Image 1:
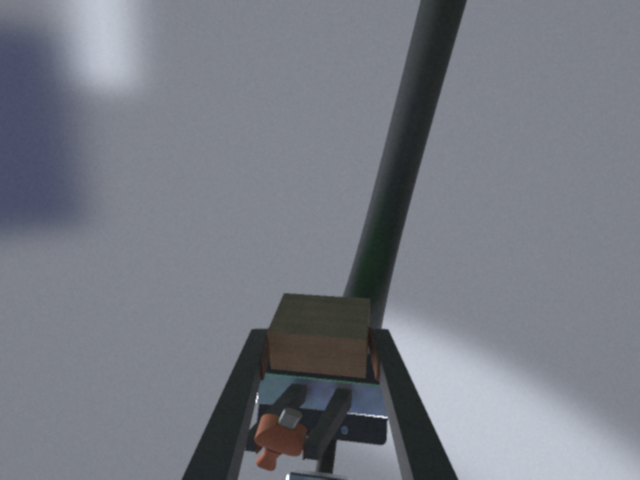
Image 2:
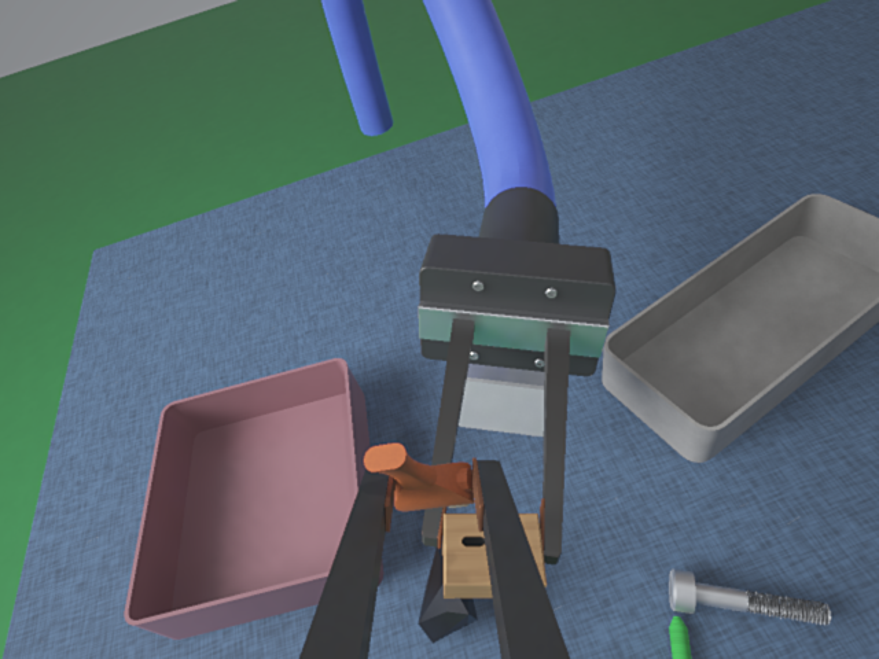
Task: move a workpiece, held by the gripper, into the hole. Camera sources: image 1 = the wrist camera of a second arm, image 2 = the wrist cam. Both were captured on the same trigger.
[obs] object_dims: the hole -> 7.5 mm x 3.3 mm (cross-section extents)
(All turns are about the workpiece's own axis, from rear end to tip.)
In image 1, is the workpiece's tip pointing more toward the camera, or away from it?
toward
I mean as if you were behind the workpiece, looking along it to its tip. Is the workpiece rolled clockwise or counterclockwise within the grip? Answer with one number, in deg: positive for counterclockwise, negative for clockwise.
2
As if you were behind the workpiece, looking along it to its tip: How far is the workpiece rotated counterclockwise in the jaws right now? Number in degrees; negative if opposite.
2
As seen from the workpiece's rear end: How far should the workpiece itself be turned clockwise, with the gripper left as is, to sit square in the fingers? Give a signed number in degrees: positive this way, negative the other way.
2
